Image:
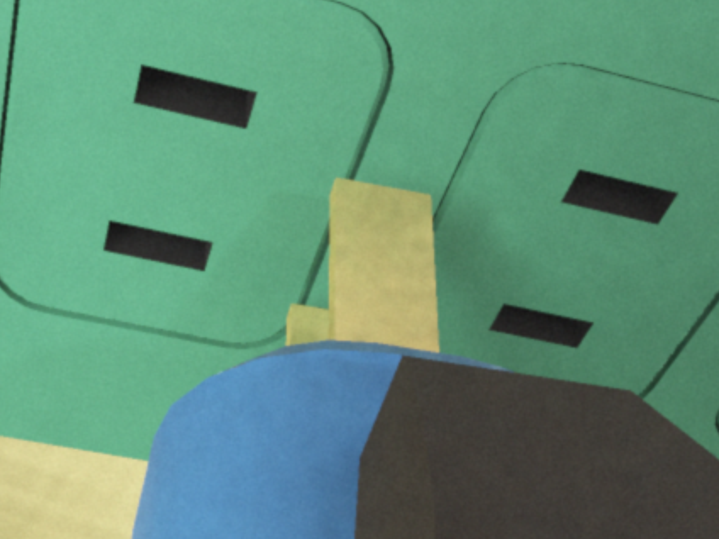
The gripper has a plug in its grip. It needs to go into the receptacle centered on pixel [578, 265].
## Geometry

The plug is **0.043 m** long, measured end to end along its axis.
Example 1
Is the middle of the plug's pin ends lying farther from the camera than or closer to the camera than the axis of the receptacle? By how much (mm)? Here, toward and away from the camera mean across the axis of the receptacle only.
Closer, 8.9 mm

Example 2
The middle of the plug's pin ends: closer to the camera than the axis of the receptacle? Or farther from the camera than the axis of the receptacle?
Closer

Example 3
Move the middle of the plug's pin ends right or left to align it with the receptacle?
Right

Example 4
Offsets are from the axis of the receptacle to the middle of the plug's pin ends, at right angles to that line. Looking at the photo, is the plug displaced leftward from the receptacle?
Yes

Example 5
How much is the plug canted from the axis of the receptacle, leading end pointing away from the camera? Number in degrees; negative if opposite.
-7

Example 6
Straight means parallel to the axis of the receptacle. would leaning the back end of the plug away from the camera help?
no

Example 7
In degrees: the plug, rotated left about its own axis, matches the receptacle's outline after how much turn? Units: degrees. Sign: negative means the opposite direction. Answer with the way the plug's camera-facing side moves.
-3

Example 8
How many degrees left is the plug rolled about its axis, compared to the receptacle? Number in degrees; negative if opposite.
3

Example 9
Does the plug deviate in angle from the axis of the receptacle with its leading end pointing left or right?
Right

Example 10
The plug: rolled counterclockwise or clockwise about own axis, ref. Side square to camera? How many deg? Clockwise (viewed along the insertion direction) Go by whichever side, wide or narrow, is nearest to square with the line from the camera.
Clockwise, 16 deg

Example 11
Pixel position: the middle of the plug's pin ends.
(354, 255)

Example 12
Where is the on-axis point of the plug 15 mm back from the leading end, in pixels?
(354, 436)

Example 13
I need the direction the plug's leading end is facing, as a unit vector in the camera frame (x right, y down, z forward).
[0.04, -0.85, 0.53]

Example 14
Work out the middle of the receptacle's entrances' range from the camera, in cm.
9.1 cm

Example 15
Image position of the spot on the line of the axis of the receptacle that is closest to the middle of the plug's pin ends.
(588, 304)

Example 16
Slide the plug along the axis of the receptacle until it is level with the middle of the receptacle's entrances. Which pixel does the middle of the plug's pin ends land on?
(350, 216)

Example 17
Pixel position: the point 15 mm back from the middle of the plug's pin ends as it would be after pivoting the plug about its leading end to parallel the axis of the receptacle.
(366, 414)
